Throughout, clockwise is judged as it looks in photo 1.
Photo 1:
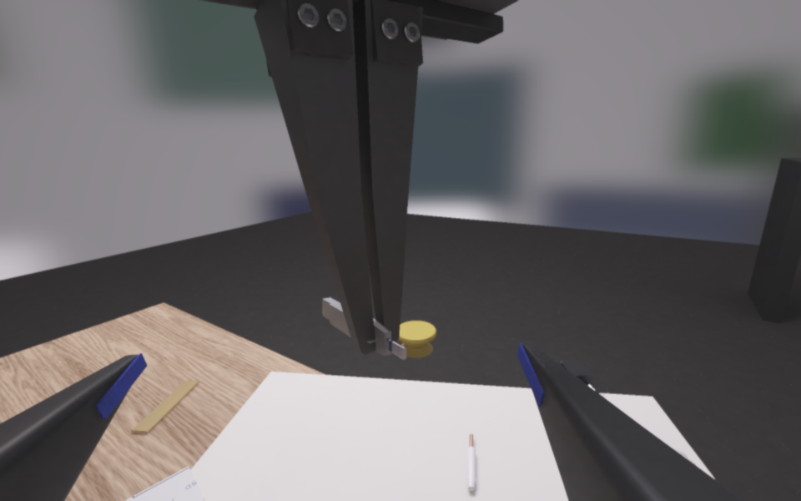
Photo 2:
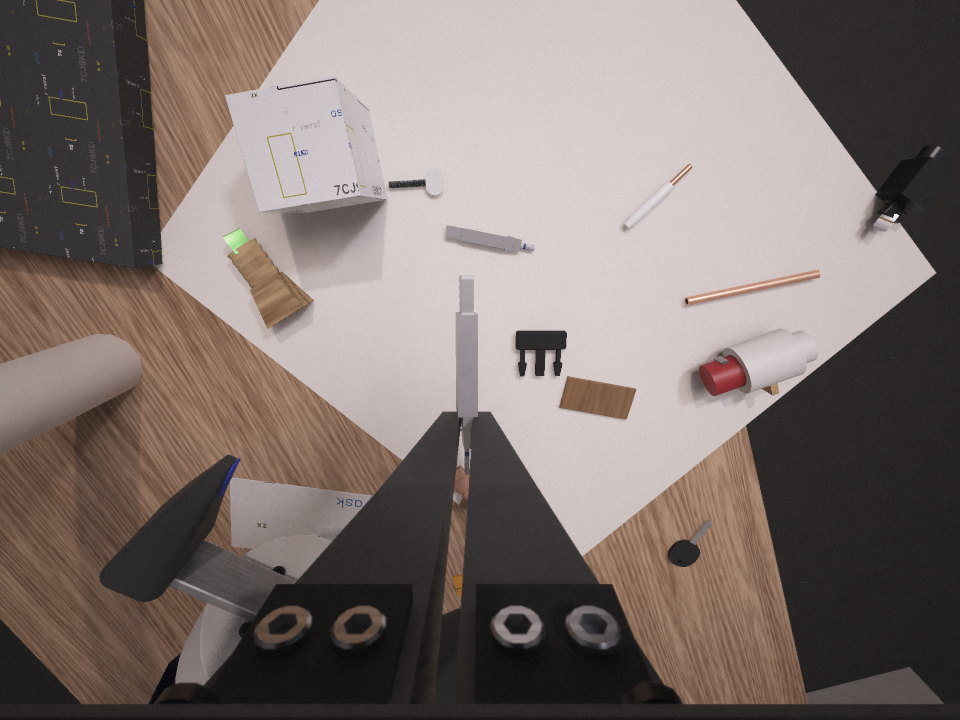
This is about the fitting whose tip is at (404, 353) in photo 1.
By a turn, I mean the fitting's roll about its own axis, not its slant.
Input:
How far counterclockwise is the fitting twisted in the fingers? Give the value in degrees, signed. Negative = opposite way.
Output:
-7
